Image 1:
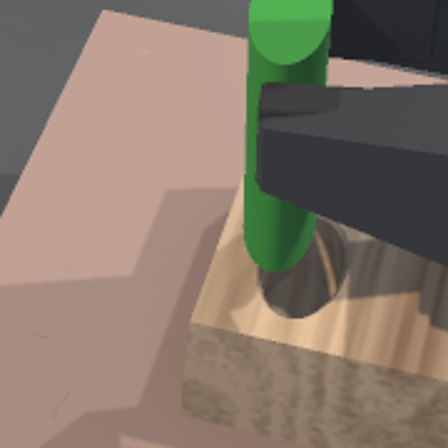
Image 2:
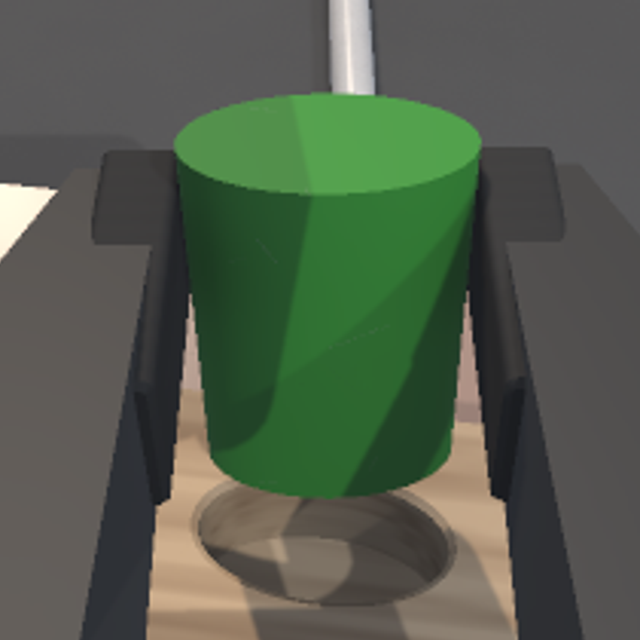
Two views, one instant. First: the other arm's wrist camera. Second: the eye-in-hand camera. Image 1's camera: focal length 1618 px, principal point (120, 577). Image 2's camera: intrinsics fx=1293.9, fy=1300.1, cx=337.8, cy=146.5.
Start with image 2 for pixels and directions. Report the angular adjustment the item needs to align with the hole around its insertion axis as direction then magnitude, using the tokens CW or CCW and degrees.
CW 7.3

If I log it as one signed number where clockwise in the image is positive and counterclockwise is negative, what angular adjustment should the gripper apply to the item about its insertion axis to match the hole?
7.3°

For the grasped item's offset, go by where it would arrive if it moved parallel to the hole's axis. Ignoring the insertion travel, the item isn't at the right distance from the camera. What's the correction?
Bring it closer to the camera.

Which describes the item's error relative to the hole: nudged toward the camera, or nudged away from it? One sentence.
It's nudged away from the camera.

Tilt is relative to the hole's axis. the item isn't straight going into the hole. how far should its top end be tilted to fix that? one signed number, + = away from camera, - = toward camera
-4.5°

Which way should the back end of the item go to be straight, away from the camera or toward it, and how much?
Toward the camera, 4.5 degrees.

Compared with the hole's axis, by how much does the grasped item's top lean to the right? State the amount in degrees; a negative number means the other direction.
-2.2

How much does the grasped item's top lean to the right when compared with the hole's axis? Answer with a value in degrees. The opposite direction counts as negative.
-2.2

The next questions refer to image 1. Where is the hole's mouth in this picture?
(303, 263)

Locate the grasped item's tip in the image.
(280, 220)

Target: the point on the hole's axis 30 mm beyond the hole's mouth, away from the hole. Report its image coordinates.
(331, 107)

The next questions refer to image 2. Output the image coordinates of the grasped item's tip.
(330, 446)

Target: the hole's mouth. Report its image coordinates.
(323, 534)

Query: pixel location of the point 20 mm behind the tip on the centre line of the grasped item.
(329, 301)

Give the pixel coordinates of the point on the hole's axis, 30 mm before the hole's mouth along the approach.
(333, 350)

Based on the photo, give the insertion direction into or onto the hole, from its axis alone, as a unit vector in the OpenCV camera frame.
[-0.03, 0.69, 0.72]

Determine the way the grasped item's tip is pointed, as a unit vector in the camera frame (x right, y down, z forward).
[0.00, 0.75, 0.66]

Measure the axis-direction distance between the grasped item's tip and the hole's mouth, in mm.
7.8

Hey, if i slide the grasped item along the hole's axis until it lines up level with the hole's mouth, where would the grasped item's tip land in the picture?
(327, 488)

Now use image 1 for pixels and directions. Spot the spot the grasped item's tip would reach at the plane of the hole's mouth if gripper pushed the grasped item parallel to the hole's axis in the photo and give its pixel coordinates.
(274, 257)

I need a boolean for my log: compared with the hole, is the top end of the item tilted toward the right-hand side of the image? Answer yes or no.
no

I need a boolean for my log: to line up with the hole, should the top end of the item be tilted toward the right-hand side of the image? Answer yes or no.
yes
